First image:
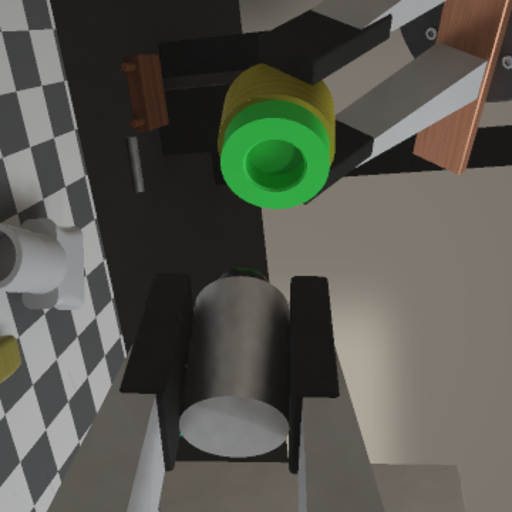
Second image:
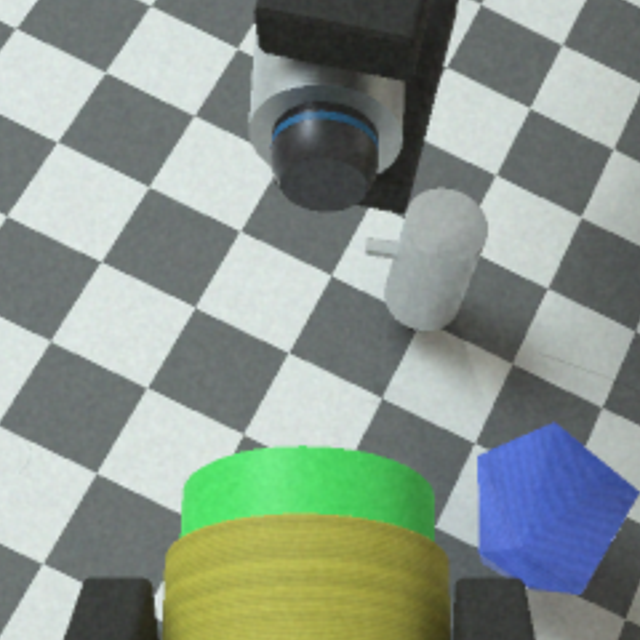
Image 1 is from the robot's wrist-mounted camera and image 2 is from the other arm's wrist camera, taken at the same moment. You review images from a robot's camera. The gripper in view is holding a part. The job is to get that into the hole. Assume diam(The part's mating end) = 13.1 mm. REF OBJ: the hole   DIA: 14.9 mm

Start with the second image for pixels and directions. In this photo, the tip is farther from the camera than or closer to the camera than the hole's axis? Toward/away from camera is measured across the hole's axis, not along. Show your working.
The second image: tip at [323, 186], hole at [309, 499]
The first image: tip at [243, 286], hole at [274, 166]
Let g be the gap along the axis, d the offset away from the second image's camera, and s the offset to the right in the second image
s ≈ 1.2 mm
In the second image it looks 37.7 mm out along the axis: 0.92 g - 0.38 d = 37.7
In the first image it looks -4.6 mm across the axis (right is positive): -1.0 d - 0.1 s = -4.6
Solving: g = 42.8 mm, d = 4.5 mm
Final answer: Farther

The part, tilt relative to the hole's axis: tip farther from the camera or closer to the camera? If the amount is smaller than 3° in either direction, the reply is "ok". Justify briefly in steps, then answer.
Tip at [323, 186]
10 mm back along its center line: [326, 114]
If it were straight, that would be at [324, 115]
The difference has a component of 1.9 px closer to the camera
At about 5.65 px/mm, that's 1.9 / 5.65 = 0.3 mm
Its tail end leans asin(0.3 / 10) = 2° that way, so its tip points farther from the camera
Final answer: ok
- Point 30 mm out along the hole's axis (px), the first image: [268, 248]
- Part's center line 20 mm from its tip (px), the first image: [238, 362]
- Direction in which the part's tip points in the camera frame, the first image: [0.02, -0.74, 0.68]
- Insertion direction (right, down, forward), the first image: [0.05, -0.76, 0.65]
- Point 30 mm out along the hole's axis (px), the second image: [312, 256]
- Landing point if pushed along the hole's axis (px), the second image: [319, 515]
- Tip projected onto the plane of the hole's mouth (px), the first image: [256, 162]

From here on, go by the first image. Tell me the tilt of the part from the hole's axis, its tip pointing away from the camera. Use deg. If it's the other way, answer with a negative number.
2
